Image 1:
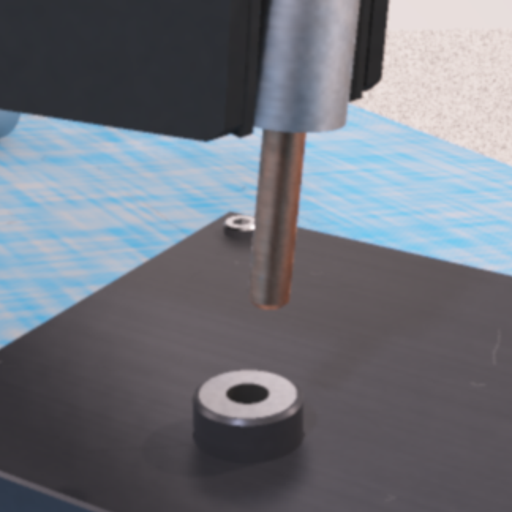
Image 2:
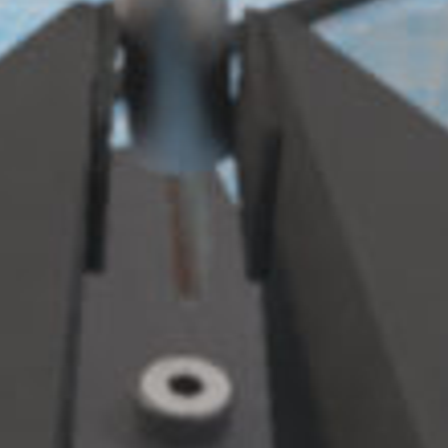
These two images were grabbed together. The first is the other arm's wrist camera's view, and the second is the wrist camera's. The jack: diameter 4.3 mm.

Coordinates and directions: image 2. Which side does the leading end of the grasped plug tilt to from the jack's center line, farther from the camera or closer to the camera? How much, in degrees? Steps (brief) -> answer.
If it were straight, the grasped plug would be seen about 54° from end-on
It's seen about 54° from end-on
Its tail end leans 54 - 54 = 0°
Answer: 0°
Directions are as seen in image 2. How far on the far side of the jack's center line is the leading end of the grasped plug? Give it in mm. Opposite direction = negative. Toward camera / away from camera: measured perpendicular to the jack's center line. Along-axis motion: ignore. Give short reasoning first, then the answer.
Image 2: leading end at [193, 290], jack at [185, 385]
Image 1: leading end at [267, 304], jack at [247, 394]
Let g be the gap along the axis, d the offset away from image 2's camera, and s the offset to the right in image 2
s ≈ -0.2 mm
In image 2 it looks 10.2 mm out along the axis: 0.77 g + 0.64 d = 10.2
In image 1 it looks 8.3 mm out along the axis: 0.87 g - 0.38 d - 0.3 s = 8.3
Solving: g = 10.8 mm, d = 3.0 mm
Answer: 3.0
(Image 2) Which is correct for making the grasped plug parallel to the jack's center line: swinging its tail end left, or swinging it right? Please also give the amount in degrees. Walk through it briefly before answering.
Leading end at [193, 290]
30 mm back along its center line: [174, 39]
If it were straight, that would be at [217, 39]
The difference has a component of 42.7 px left
At about 10.35 px/mm, that's 42.7 / 10.35 = 4.1 mm
Its tail end leans asin(4.1 / 30) = 8° that way, so its leading end points right
Answer: 8° right
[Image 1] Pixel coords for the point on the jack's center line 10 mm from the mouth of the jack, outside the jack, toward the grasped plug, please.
[246, 301]
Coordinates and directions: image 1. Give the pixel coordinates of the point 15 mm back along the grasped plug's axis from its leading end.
[282, 149]
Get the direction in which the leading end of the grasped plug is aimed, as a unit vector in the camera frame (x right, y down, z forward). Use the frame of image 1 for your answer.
[-0.07, 0.95, 0.32]
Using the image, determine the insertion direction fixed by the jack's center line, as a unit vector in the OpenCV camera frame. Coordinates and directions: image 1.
[0.03, 0.92, 0.40]
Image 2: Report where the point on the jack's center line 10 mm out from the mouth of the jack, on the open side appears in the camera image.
[192, 313]
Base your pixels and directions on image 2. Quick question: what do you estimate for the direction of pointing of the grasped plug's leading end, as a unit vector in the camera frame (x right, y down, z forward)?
[0.05, 0.88, 0.47]
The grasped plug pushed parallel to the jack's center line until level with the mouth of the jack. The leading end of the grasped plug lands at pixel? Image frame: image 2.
[185, 368]
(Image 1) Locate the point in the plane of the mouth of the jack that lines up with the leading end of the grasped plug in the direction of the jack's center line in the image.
[268, 405]
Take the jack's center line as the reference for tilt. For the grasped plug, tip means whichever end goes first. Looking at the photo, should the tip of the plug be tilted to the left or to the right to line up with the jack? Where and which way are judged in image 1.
To the right.
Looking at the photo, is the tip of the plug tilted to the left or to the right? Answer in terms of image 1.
To the left.
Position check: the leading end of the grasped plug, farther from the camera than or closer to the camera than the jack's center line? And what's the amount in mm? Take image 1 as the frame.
2.2 mm closer
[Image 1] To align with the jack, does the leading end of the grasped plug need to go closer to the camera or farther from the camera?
Farther
